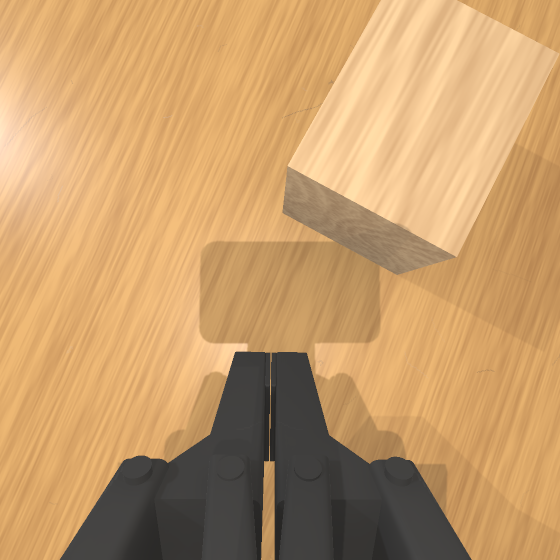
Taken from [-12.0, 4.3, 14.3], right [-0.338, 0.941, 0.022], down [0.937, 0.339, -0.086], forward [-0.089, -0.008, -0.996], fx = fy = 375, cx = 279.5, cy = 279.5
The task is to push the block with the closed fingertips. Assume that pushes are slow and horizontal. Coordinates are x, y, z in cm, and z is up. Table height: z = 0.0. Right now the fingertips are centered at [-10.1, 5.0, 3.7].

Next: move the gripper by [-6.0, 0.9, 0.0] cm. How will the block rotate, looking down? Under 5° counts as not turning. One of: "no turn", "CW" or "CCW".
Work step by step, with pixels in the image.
The push goes from [270, 388] to [370, 200].
In the image, it goes mostly up.
The center of mass is at [397, 146]. Projected to the push's height, it's at [412, 126].
The push's line passes through the center of mass.
Pushing up, through the center of mass, slides it with almost no turn.
Answer: no turn

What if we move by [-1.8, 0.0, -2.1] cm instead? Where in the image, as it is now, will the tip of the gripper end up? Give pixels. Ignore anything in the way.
[288, 325]

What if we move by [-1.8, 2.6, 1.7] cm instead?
[401, 367]

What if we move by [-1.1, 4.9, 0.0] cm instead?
[449, 408]

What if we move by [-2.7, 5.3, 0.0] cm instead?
[481, 361]
